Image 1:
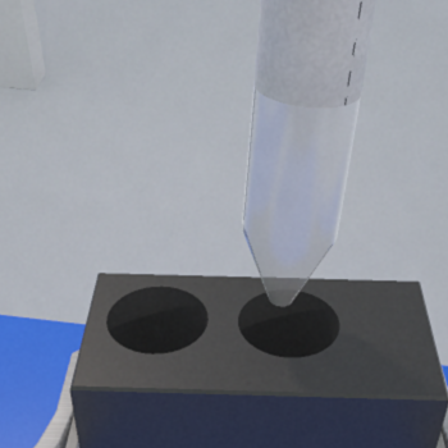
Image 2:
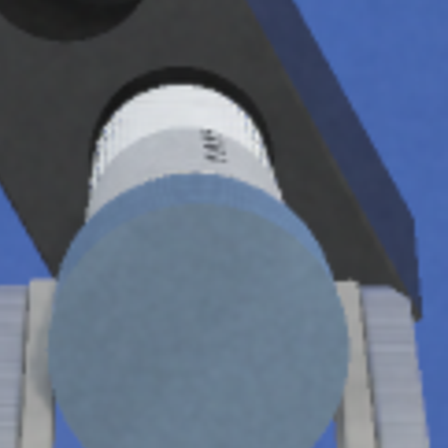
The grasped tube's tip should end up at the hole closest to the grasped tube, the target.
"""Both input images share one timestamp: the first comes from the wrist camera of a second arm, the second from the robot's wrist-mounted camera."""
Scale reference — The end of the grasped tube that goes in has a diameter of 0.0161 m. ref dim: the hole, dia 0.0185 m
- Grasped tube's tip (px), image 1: [280, 299]
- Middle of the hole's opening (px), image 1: [288, 322]
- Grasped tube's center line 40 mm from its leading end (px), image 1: [307, 83]
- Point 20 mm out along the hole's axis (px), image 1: [296, 232]
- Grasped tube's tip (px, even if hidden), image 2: [177, 145]
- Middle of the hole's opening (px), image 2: [181, 157]
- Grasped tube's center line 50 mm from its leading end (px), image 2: [188, 253]
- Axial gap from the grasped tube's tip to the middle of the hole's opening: 4.4 mm
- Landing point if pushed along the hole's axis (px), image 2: [181, 138]
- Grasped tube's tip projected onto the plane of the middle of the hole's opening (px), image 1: [279, 318]
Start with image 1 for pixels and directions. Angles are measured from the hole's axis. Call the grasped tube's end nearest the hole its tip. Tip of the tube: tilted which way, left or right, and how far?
2.5° to the left
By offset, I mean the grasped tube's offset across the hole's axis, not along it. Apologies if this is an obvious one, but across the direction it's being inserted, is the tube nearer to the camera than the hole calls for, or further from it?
further
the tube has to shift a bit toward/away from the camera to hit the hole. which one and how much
toward, 0.9 mm
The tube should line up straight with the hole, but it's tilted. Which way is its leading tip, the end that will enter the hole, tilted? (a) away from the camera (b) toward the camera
b
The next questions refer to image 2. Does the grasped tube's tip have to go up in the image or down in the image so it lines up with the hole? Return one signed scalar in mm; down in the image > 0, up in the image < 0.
+2.0
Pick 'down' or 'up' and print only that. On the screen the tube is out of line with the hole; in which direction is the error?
up
